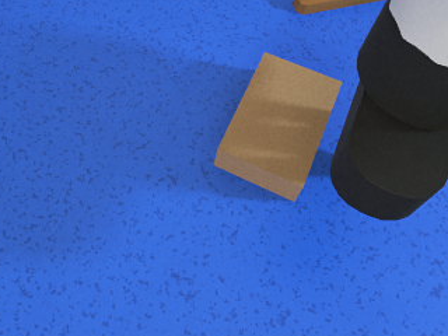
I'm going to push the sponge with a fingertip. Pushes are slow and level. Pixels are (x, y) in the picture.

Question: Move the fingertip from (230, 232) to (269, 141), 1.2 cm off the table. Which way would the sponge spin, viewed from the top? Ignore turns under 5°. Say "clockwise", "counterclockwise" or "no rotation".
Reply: no rotation
